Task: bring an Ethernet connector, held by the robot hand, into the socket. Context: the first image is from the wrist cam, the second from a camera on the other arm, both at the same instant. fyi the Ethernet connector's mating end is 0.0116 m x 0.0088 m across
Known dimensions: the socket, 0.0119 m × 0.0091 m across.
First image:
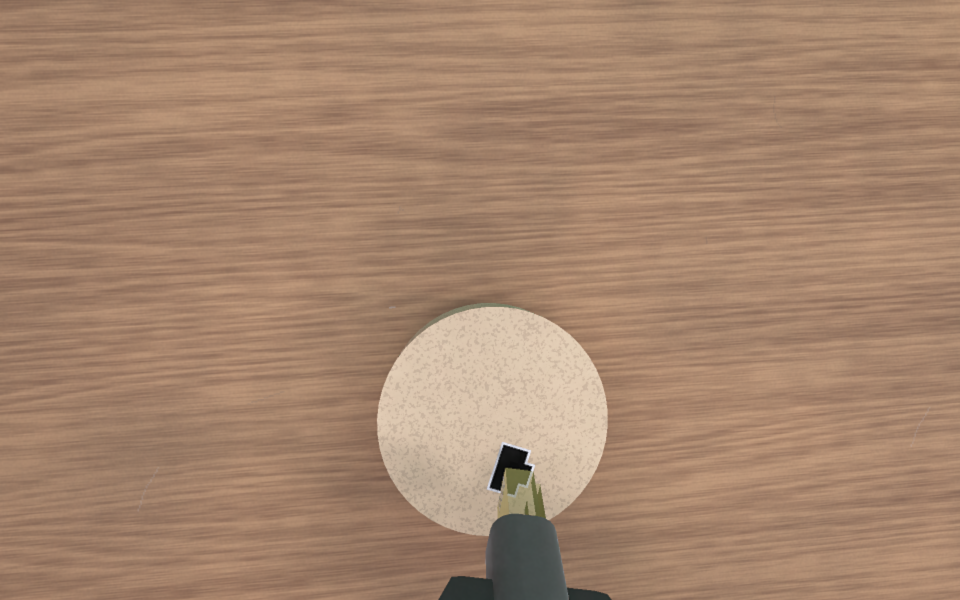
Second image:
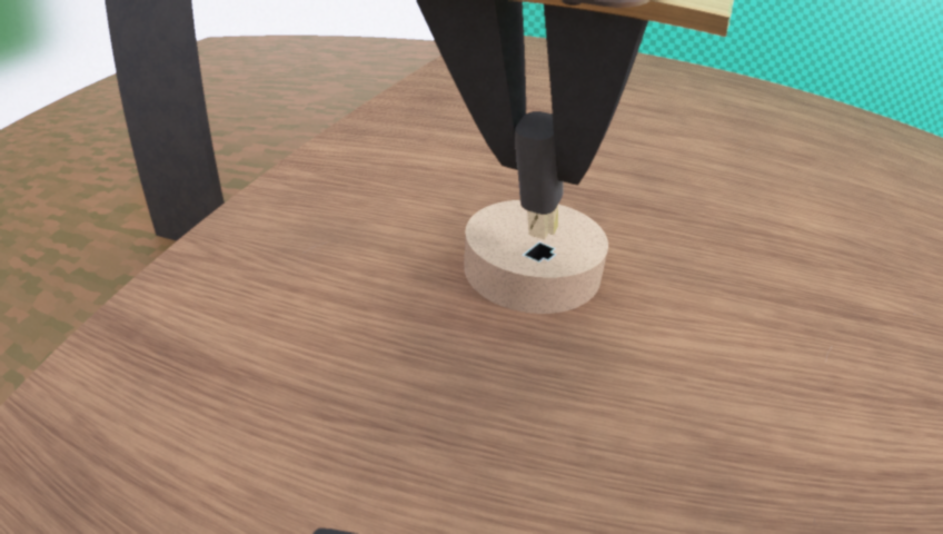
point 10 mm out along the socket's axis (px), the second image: (542, 230)
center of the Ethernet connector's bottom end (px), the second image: (542, 227)
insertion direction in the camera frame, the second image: [-0.04, 0.81, 0.58]
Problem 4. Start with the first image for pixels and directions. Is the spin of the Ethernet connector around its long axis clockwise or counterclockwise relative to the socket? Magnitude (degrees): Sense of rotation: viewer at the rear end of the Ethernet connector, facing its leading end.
counterclockwise, 10°
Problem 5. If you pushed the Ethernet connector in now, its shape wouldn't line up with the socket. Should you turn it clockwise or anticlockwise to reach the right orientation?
Turn it clockwise.
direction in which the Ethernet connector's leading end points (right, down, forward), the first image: [0.00, -0.35, 0.94]
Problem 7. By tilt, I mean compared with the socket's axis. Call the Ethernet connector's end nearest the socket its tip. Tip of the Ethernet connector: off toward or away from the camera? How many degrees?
Toward, 16°
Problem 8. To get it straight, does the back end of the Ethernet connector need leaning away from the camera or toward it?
Toward the camera
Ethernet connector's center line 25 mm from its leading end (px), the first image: (524, 585)
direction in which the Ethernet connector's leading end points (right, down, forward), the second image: [0.12, 0.61, 0.78]
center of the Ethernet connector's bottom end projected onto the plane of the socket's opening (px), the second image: (539, 251)
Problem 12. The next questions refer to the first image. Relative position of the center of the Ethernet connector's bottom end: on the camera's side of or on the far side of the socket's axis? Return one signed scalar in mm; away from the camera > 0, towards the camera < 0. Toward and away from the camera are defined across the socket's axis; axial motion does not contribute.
0
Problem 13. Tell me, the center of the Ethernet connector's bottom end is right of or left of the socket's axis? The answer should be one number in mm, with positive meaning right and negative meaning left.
0
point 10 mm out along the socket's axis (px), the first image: (514, 486)
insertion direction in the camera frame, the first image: [-0.07, -0.04, 1.00]
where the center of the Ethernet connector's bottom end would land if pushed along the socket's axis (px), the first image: (508, 469)
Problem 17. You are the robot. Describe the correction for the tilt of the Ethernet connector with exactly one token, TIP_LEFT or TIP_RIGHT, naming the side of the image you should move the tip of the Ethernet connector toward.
TIP_LEFT
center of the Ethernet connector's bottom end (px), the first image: (515, 488)
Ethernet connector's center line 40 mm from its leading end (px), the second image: (539, 145)
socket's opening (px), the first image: (508, 469)
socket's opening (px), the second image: (539, 251)
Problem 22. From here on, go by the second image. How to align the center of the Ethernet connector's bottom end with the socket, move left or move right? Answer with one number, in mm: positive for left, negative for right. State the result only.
0
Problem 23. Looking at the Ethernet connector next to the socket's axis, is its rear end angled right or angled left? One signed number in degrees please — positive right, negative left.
-6
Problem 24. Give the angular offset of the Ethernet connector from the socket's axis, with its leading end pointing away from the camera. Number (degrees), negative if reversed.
17
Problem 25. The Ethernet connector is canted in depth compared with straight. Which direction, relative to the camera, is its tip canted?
Away from the camera
